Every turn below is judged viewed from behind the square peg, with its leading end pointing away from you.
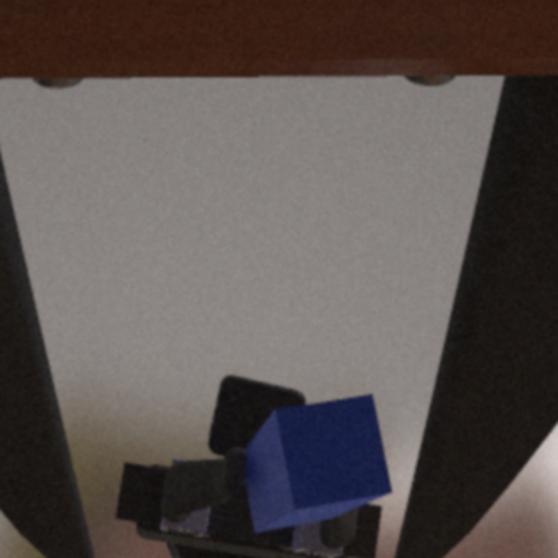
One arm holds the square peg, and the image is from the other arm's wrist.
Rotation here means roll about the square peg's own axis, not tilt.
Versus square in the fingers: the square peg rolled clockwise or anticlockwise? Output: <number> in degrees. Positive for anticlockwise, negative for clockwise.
-20
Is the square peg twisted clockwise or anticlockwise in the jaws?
clockwise
